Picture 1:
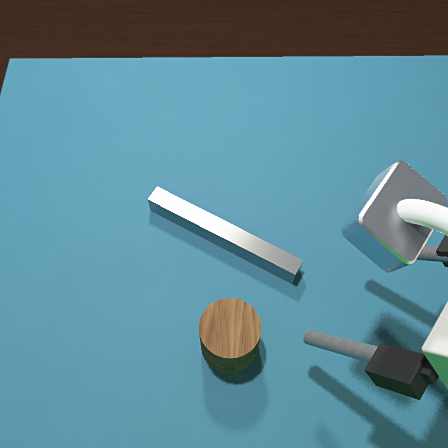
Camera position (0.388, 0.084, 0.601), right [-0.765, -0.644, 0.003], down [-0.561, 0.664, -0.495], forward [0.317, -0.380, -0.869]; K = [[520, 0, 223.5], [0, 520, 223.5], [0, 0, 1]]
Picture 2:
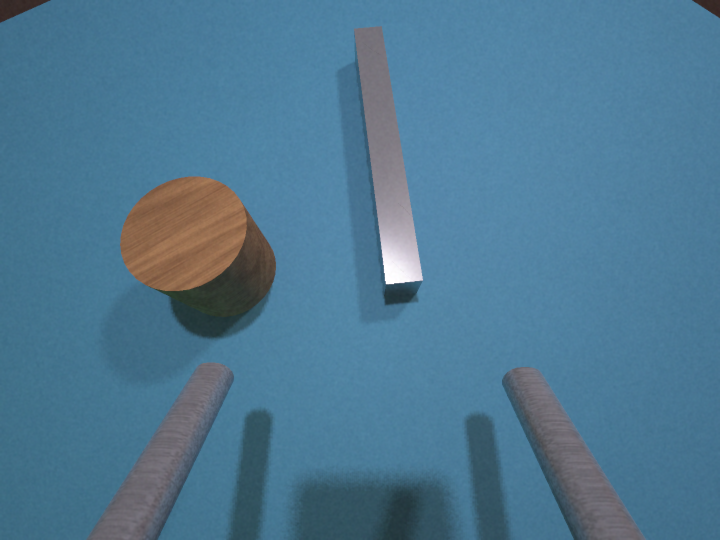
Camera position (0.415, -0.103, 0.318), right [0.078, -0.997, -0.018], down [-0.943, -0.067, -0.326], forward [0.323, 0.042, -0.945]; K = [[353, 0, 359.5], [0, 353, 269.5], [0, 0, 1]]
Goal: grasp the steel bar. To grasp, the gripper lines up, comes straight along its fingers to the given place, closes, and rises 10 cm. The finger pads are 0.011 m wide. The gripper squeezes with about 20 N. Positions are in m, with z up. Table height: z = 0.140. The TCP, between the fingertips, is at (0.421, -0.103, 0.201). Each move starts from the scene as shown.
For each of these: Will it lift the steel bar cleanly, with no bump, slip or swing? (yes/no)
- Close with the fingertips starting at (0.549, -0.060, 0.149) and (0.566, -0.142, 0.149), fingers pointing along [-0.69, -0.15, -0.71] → yes
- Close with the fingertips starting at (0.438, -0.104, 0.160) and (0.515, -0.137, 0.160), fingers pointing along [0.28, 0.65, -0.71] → no
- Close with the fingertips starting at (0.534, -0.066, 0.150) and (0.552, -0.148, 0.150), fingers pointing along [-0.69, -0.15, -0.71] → yes
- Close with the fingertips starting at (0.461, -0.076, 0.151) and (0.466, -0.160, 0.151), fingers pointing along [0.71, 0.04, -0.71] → no
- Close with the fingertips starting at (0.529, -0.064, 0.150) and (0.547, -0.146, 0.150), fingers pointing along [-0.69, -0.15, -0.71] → yes
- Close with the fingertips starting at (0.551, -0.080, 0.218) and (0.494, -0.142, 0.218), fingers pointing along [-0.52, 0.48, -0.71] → no
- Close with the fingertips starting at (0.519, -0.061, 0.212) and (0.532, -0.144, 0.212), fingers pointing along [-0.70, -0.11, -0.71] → no
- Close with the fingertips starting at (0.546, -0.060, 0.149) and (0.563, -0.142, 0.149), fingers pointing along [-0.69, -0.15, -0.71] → yes
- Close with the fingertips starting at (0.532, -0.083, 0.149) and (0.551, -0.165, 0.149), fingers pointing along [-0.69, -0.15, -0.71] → yes
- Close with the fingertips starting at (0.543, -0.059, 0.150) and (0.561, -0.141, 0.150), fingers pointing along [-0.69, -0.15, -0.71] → yes
